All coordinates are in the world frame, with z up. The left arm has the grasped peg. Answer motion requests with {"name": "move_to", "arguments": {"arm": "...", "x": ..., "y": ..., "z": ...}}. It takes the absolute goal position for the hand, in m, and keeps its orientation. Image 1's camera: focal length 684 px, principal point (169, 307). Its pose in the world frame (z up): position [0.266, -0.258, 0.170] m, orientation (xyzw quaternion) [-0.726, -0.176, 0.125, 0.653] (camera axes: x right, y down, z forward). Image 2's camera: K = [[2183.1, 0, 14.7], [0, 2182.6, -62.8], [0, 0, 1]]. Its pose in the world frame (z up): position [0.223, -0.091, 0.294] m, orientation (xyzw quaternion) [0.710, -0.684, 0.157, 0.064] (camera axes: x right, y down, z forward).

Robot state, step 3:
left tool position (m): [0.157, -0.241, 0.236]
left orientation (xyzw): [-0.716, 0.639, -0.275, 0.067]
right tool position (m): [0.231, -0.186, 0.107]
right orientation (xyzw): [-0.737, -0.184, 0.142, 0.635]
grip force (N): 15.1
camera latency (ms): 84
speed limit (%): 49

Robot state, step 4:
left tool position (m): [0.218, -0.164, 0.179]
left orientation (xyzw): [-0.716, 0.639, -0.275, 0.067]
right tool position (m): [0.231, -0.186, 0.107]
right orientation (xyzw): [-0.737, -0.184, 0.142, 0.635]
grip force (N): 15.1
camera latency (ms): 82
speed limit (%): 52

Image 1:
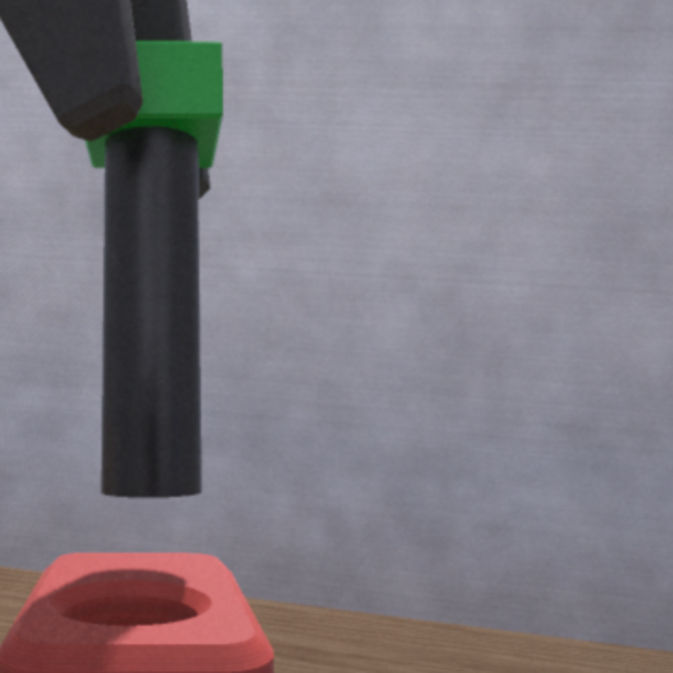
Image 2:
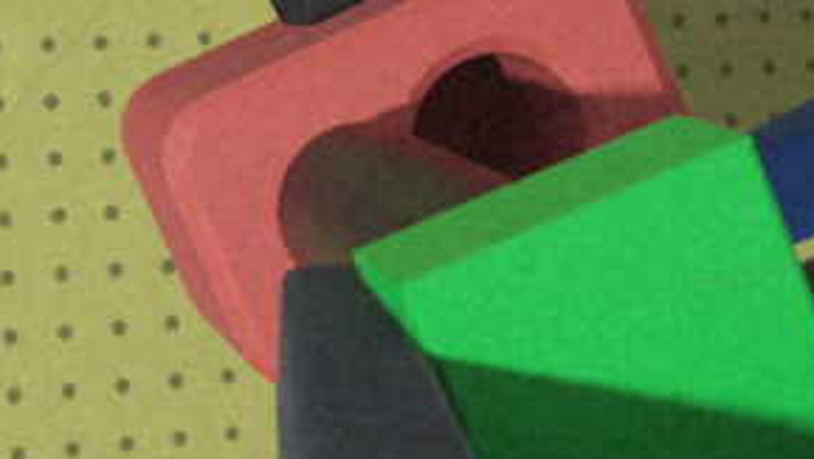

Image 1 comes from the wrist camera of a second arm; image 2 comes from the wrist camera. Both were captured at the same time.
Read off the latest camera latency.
82 ms

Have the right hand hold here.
{"name": "move_to", "arguments": {"arm": "right", "x": 0.231, "y": -0.186, "z": 0.107}}

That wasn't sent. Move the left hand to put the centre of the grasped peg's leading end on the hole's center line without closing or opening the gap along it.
{"name": "move_to", "arguments": {"arm": "left", "x": 0.222, "y": -0.178, "z": 0.183}}

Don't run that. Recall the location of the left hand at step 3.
[0.157, -0.241, 0.236]
